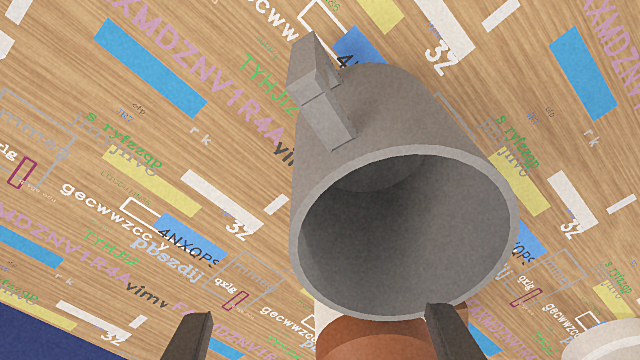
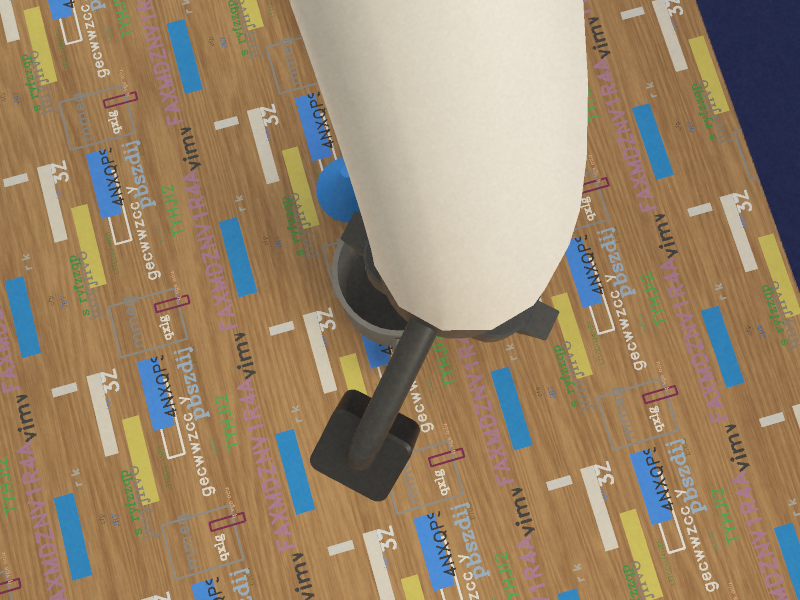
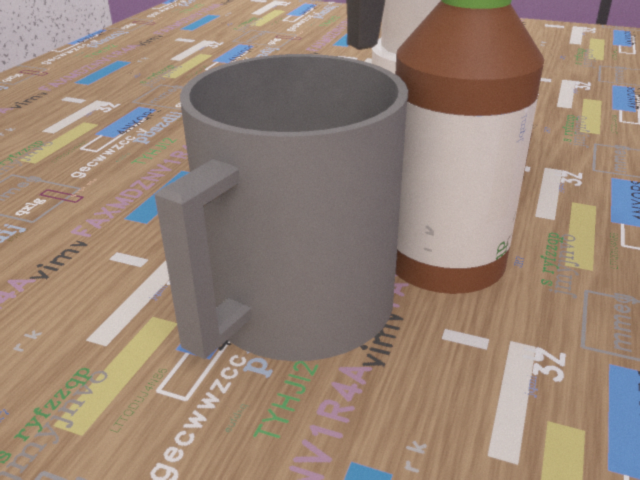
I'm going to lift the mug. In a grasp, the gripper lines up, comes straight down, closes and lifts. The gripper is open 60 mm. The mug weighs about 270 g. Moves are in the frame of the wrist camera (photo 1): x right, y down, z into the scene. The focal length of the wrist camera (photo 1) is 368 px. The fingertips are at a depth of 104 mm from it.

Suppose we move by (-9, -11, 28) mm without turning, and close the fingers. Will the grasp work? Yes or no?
No
